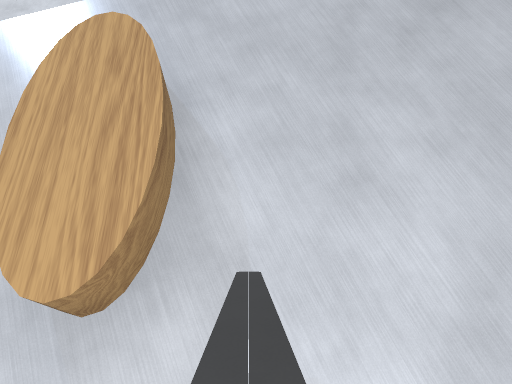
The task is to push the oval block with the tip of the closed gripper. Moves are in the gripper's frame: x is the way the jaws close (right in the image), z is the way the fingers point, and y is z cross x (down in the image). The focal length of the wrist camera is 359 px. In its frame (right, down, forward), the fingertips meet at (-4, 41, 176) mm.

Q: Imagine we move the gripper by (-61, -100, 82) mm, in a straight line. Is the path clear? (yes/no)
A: no

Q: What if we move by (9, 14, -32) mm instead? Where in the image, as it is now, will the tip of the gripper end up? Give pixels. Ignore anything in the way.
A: (270, 340)
